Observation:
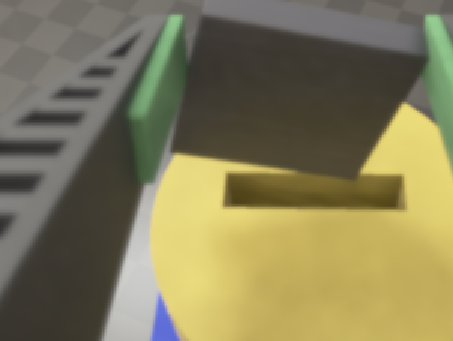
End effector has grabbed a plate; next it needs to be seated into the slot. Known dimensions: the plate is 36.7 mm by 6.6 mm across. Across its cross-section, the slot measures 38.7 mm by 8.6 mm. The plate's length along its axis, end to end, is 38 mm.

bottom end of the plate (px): (265, 153)
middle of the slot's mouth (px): (314, 190)
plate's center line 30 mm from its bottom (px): (307, 53)
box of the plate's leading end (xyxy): [168, 124, 355, 181]
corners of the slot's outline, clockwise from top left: (226, 171), (403, 174), (407, 210), (222, 208)
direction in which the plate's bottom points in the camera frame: [-0.27, 0.68, 0.68]
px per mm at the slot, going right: 4.7
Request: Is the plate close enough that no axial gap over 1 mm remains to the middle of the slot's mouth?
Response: no
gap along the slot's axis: 15.8 mm
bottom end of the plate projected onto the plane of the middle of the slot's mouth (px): (268, 193)
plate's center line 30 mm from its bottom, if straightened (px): (257, 54)
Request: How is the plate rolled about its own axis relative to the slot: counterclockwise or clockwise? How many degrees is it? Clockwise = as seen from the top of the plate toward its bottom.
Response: counterclockwise, 1°
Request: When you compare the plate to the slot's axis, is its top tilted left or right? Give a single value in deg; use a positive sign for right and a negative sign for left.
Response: +16
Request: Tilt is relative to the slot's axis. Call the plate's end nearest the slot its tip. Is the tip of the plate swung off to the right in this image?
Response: No.
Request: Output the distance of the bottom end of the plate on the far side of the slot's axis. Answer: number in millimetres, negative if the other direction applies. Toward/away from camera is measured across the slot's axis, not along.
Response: -0.2
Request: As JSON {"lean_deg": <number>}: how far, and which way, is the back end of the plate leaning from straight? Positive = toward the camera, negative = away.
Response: {"lean_deg": -2}
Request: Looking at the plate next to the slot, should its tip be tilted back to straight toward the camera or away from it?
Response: Its tip should be tilted back away from the camera.
